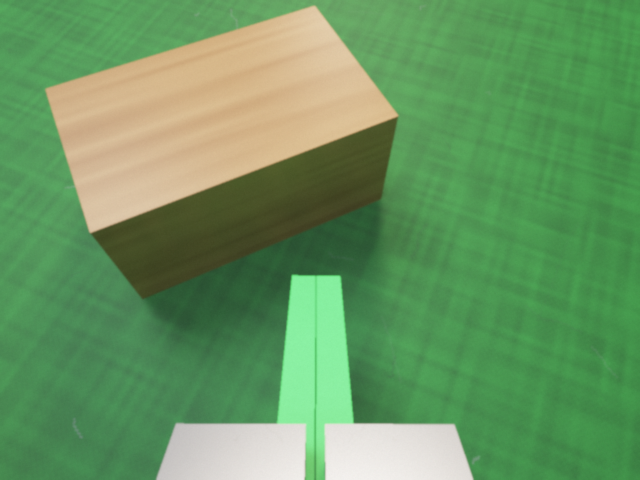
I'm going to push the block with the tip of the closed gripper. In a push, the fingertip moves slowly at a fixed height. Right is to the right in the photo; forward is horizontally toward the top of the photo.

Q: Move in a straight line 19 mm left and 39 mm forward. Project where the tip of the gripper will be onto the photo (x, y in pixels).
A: [243, 171]

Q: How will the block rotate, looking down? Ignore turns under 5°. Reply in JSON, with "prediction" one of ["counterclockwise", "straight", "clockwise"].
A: {"prediction": "straight"}
